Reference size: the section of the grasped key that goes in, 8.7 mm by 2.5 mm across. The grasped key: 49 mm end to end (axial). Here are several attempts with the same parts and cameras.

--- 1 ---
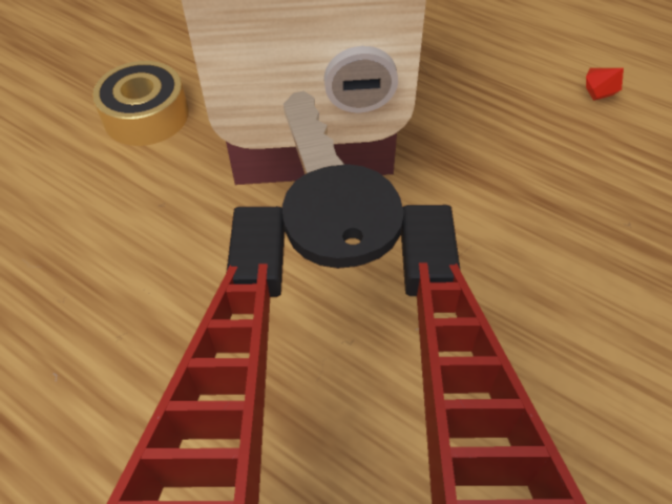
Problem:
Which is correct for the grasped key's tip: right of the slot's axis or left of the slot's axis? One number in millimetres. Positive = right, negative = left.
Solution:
-15.2

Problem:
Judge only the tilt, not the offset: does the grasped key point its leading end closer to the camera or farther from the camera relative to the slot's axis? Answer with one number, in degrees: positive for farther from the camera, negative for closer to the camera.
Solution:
-1.0

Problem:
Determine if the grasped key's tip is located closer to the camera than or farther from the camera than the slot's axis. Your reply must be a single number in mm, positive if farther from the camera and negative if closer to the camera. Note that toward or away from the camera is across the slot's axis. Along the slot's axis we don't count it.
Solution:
-3.5

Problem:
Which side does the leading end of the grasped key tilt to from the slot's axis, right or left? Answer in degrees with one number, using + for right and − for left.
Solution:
-11.1

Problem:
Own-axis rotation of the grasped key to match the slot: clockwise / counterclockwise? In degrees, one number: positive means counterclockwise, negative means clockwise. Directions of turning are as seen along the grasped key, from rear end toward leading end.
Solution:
0.0

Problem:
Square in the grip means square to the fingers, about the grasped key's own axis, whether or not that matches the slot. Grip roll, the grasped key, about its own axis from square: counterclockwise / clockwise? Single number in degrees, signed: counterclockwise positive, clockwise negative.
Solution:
0.0
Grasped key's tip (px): [298, 96]
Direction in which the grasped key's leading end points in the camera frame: [-0.27, -0.78, 0.57]

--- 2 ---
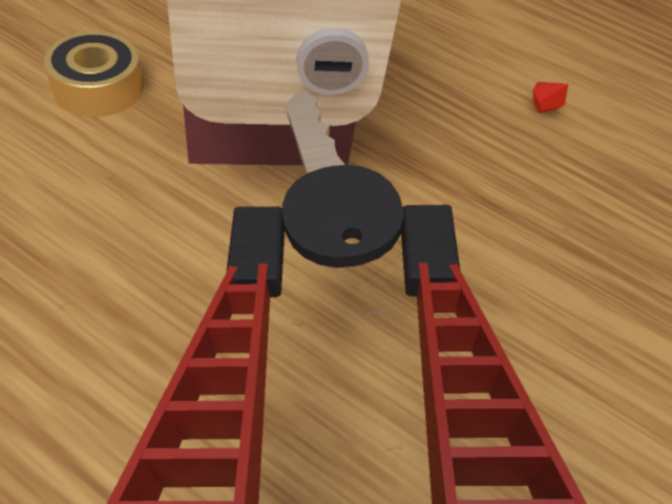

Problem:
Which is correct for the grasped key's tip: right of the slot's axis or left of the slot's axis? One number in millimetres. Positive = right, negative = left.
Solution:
-8.6

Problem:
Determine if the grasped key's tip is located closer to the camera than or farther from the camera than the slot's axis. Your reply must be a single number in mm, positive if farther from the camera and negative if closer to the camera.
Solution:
-1.6

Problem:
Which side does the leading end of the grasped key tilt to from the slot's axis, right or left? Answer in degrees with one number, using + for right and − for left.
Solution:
-9.5

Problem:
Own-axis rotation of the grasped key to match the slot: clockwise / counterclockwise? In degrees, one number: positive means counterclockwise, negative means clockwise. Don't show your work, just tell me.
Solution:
-7.5

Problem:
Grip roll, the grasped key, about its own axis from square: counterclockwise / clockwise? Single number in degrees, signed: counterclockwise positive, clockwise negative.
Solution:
0.1
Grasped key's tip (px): [301, 96]
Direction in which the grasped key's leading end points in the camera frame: [-0.26, -0.77, 0.58]

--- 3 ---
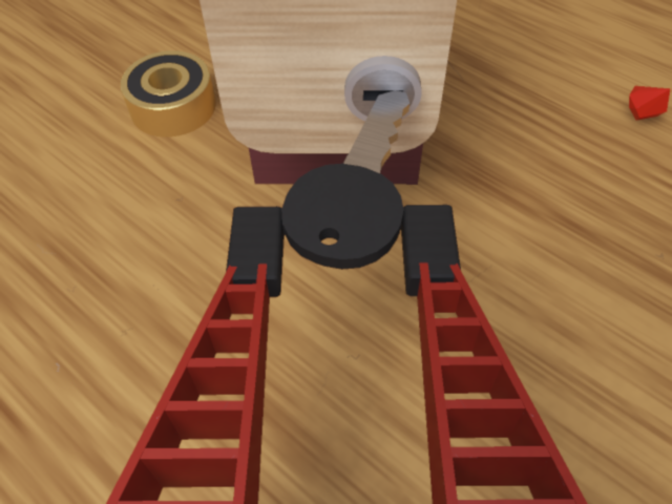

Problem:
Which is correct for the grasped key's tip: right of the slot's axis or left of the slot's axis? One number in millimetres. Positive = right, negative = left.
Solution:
4.0

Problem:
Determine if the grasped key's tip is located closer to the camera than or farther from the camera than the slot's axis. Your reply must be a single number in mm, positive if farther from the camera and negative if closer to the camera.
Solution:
-0.1

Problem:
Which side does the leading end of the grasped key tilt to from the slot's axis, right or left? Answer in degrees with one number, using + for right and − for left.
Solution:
20.6

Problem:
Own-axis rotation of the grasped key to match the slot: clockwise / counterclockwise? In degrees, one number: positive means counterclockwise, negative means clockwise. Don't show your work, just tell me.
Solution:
0.0

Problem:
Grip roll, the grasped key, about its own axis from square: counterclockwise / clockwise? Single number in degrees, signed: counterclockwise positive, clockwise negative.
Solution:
0.2
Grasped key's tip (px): [400, 95]
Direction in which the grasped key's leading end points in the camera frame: [0.37, -0.77, 0.52]
